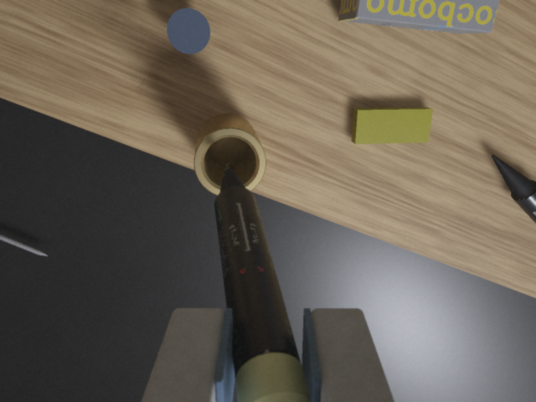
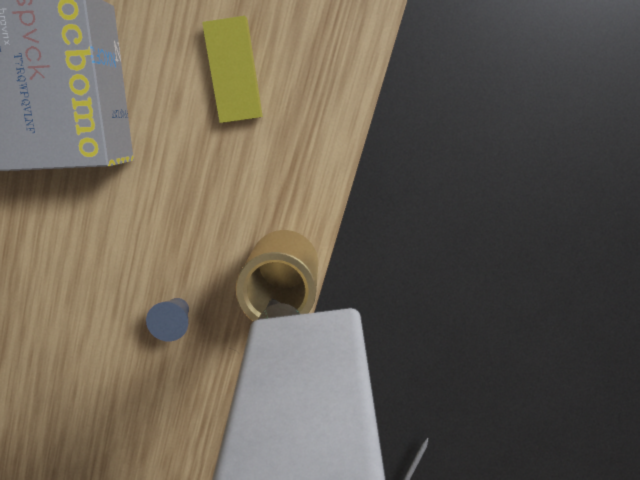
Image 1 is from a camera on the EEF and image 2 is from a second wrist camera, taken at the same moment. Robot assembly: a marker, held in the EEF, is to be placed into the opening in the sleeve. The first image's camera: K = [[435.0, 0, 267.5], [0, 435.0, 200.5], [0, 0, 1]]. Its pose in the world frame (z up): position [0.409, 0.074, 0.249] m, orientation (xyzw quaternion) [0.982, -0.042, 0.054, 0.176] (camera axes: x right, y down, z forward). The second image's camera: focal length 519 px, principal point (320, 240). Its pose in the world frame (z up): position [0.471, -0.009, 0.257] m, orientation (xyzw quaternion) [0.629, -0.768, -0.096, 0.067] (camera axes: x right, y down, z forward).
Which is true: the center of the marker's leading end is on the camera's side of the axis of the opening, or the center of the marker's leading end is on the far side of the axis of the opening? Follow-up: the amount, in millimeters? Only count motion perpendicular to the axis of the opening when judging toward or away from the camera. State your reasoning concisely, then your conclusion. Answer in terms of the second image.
The second image: leading end at (271, 300), opening at (275, 291)
The first image: leading end at (227, 165), opening at (230, 163)
Let g be the gap along the axis, d the offset away from the second image's camera, and s the offset to the right in the second image
s ≈ -0.4 mm
In the second image it looks 3.6 mm out along the axis: 0.34 g + 0.94 d = 3.6
In the first image it looks 0.4 mm out along the axis: 0.26 g - 0.51 d + 0.82 s = 0.4
Solving: g = 6.0 mm, d = 1.6 mm
Answer: far side, 1.6 mm
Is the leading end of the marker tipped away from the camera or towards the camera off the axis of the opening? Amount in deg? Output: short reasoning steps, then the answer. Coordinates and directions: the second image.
Leading end at (271, 300)
10 mm back along its center line: (274, 307)
If it were straight, that would be at (268, 309)
The difference has a component of 3.5 px towards the camera
At about 2.63 px/mm, that's 3.5 / 2.63 = 1.3 mm
Its tail end leans asin(1.3 / 10) = 7° that way, so its leading end points away from the camera
Answer: away, 7°
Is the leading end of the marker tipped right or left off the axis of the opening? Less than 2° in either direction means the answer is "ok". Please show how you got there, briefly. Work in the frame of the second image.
Leading end at (271, 300)
10 mm back along its center line: (274, 307)
If it were straight, that would be at (268, 309)
The difference has a component of 4.5 px right
At about 2.8 px/mm, that's 4.5 / 2.8 = 1.6 mm
Its tail end leans asin(1.6 / 10) = 9° that way, so its leading end points left
Answer: left
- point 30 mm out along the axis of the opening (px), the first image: (233, 185)
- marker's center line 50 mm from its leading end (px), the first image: (241, 235)
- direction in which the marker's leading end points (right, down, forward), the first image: [-0.17, -0.52, 0.84]
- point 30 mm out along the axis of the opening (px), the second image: (266, 321)
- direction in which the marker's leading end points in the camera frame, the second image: [-0.17, -0.15, 0.97]
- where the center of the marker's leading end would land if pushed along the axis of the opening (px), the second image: (273, 295)
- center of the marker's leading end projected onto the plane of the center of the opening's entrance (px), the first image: (227, 161)
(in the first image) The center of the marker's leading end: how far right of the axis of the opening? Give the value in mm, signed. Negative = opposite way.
-1.3
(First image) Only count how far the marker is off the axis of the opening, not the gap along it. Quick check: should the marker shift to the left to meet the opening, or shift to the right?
It should shift to the right.
